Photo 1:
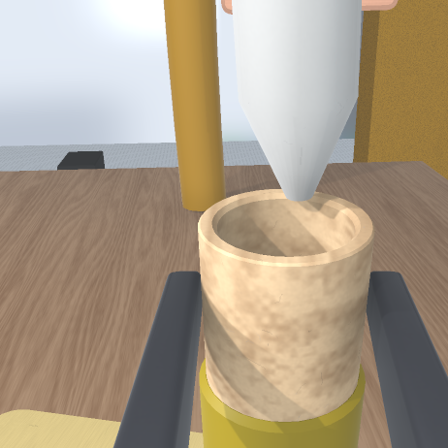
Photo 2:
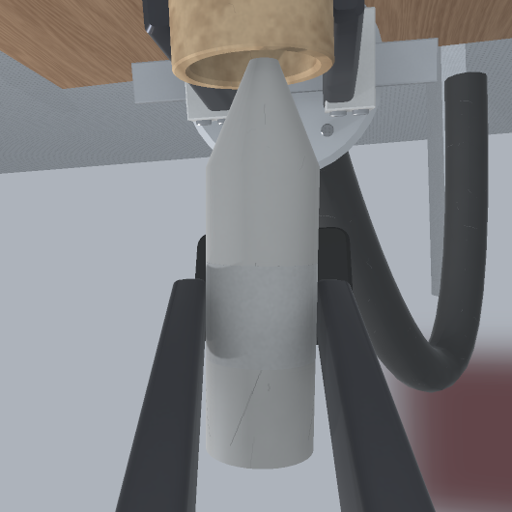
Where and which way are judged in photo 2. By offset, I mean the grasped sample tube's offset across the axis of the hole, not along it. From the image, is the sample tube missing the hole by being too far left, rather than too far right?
No

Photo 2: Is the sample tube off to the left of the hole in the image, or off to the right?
It's off to the right.

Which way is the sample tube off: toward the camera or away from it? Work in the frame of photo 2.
Toward the camera, 9.6 mm.

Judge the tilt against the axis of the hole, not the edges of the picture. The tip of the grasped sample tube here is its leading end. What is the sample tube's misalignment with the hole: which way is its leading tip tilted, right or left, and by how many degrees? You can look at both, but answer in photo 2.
Right, 3 degrees
